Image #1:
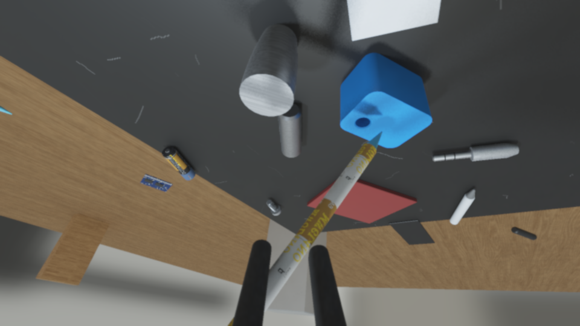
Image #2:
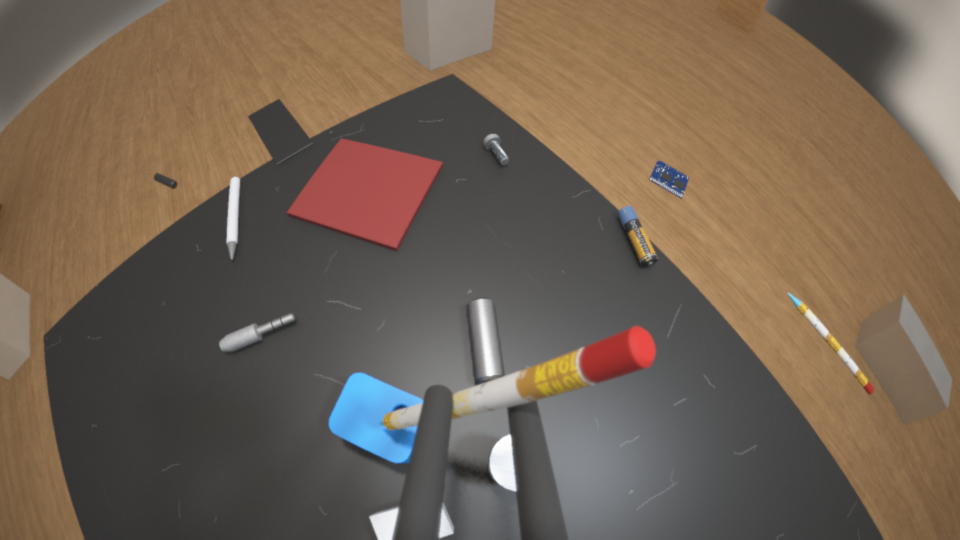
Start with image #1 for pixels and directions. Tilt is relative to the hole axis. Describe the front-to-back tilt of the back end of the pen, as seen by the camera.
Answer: Leaning toward the camera
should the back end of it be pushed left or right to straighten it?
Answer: right
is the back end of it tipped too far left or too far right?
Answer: left
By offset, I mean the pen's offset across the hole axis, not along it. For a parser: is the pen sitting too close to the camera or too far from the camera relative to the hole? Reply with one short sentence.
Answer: It is too close to the camera.
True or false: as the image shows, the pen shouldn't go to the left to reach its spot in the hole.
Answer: False
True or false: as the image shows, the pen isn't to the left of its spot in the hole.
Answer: True
